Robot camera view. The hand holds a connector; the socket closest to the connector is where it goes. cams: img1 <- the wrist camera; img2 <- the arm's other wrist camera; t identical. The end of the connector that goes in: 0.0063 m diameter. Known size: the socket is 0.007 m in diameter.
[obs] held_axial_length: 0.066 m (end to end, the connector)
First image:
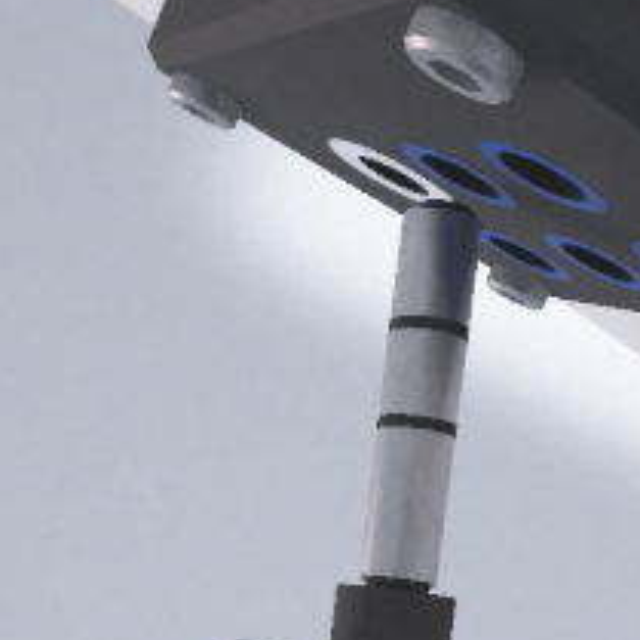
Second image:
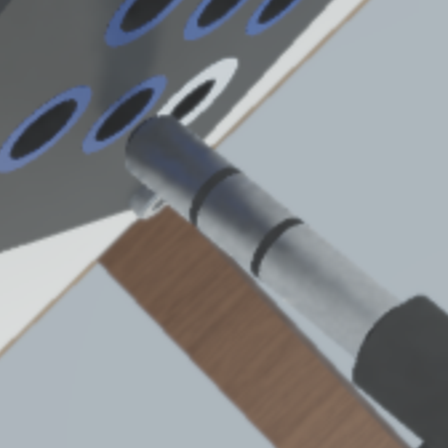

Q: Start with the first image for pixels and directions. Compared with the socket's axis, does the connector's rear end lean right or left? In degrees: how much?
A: right, 18.1°

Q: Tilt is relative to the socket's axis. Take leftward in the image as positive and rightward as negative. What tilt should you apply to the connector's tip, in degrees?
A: -18.1°

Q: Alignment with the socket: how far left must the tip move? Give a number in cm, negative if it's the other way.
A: 0.0

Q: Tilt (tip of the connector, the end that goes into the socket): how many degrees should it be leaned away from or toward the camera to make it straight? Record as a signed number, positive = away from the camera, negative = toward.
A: -9.0°

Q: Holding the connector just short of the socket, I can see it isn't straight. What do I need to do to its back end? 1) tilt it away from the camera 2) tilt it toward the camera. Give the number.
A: 1
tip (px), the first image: (444, 208)
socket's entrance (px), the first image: (460, 176)
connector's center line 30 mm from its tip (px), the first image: (396, 592)
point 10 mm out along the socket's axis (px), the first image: (404, 298)
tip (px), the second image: (144, 138)
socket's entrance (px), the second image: (124, 114)
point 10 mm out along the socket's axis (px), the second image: (203, 198)
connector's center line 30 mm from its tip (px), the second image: (391, 340)
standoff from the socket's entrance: 0.3 cm
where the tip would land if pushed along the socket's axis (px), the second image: (123, 115)
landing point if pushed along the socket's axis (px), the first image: (459, 175)

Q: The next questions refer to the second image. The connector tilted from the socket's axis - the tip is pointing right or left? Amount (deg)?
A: left, 6.8°

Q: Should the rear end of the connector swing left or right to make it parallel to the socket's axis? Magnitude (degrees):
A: left, 6.8°
